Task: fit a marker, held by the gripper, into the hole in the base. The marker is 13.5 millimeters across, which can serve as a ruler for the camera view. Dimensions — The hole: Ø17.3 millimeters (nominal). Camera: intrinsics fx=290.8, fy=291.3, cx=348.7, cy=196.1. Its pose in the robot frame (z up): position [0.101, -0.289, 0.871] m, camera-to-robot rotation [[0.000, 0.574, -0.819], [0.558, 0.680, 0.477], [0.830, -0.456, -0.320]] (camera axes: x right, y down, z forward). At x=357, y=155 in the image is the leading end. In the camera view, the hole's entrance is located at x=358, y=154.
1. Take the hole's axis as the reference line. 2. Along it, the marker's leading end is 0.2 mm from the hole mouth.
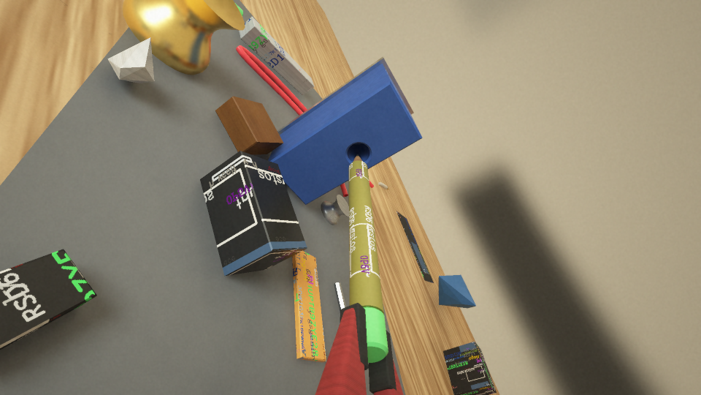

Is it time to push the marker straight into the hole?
Yes. It's lined up and straight, so push it straight in.
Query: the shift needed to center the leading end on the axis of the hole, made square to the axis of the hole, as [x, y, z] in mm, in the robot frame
[0.0, -0.1, 1.2]
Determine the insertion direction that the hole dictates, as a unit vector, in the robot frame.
[-1.00, 0.00, 0.00]
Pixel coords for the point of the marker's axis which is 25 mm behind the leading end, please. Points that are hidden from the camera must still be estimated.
x=358, y=172
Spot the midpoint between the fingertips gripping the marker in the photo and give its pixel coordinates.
x=366, y=321
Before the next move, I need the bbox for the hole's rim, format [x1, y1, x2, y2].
[347, 143, 369, 164]
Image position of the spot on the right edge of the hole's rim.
x=369, y=153
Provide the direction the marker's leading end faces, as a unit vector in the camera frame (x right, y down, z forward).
[0.00, -0.58, 0.81]
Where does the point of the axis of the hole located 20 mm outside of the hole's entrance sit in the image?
x=359, y=167
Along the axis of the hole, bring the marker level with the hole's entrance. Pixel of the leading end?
x=357, y=155
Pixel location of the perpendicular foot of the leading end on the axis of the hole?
x=358, y=154
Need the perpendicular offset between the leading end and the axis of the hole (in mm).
1.2
